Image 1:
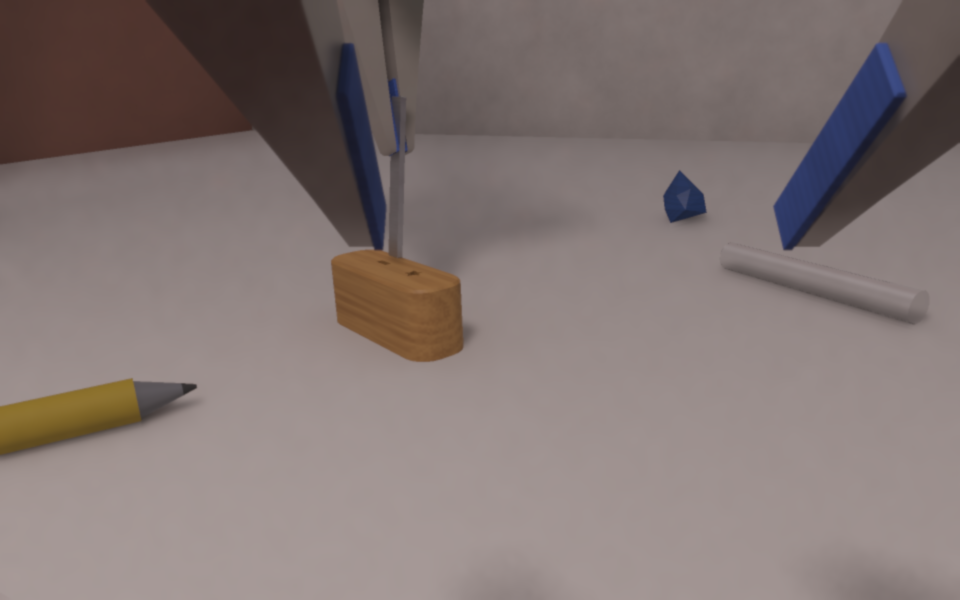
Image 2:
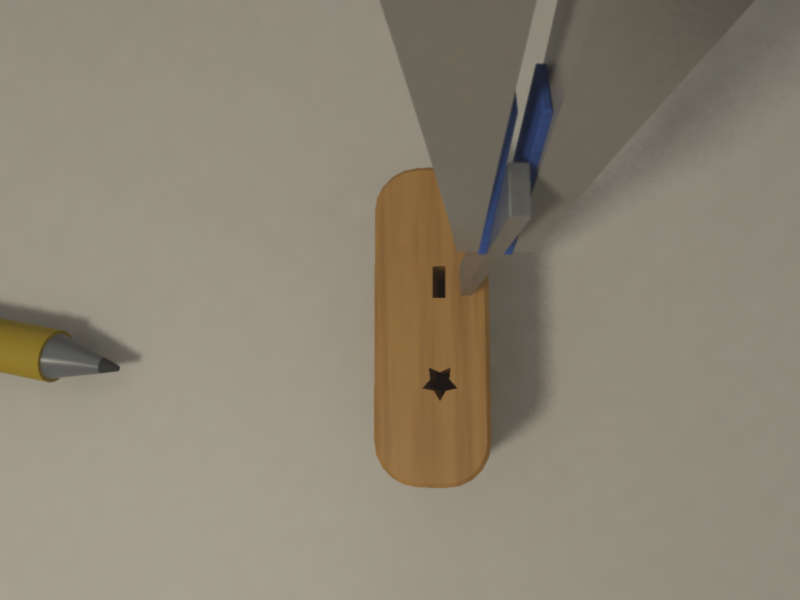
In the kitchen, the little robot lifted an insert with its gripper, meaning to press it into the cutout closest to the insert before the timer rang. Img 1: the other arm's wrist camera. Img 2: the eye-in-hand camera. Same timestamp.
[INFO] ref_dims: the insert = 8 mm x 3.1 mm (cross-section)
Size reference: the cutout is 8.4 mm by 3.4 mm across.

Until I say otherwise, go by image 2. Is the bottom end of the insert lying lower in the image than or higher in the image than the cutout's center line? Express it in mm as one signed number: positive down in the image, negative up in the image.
-0.1
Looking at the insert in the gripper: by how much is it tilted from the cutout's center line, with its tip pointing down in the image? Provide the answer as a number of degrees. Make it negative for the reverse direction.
1
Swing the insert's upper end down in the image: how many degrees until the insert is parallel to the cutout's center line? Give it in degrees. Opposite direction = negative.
1
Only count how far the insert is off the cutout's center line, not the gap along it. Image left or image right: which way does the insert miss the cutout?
Image right
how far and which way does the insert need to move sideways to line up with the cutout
6.9 mm left
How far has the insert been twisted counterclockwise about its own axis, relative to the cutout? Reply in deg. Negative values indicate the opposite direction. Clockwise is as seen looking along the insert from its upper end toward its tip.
0
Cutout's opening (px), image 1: [383, 262]
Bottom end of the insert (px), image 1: [395, 256]
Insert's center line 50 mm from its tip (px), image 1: [397, 153]
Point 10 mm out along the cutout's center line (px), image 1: [382, 242]
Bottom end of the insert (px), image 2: [465, 280]
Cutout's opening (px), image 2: [438, 282]
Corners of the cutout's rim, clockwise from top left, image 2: [432, 266], [445, 266], [445, 297], [432, 298]
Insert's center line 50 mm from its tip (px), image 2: [493, 233]
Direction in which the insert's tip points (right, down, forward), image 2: [0.00, 0.14, 0.99]
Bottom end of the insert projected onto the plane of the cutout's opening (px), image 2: [465, 281]
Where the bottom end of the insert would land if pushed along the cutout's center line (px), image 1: [395, 259]
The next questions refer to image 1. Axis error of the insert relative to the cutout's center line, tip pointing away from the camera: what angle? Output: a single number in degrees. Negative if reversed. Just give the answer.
-4
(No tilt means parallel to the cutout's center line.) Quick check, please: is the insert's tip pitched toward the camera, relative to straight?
Yes
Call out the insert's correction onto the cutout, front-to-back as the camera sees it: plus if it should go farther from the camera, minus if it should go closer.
-3.7 mm
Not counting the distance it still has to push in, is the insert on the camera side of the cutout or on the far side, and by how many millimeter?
On the far side, 3.7 mm.
